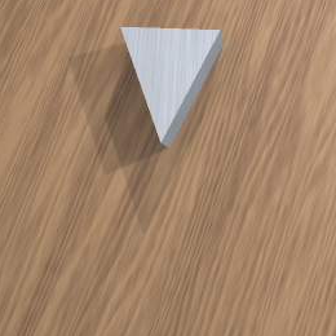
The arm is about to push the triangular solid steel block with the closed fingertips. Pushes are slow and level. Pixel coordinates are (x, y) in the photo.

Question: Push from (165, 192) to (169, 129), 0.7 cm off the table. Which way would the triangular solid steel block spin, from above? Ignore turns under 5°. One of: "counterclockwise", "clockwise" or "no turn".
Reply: no turn

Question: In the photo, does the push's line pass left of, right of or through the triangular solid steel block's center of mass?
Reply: Through it

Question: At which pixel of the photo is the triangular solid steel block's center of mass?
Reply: (171, 71)
